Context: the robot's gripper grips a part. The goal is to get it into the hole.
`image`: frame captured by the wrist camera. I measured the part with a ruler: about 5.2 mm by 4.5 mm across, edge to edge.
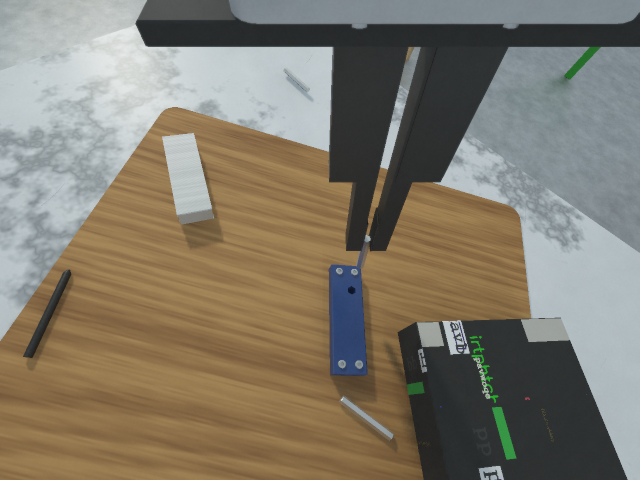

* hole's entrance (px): x=351, y=290
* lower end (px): x=359, y=265
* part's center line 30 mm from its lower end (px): x=365, y=243
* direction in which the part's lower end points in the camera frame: [0.00, 0.49, 0.87]
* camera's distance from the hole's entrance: 22.5 cm
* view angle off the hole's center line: 24.7°
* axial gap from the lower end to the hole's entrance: 18.7 mm
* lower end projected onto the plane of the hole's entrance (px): x=352, y=276
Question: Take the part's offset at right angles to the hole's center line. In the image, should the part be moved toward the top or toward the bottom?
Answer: Bottom
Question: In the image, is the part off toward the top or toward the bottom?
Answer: Top
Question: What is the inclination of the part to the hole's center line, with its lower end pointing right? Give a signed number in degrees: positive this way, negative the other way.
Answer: +10.0
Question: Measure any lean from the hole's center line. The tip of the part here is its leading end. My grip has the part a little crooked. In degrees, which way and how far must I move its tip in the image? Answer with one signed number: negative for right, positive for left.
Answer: 10.0°
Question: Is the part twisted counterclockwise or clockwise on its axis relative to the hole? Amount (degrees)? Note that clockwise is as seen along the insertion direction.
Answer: Unclear from this view: probably between 19.0° clockwise and 14.0° counterclockwise. I'd look again from closer, or from another side.
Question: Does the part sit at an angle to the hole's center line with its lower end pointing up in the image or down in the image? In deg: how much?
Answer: down, 1.3°
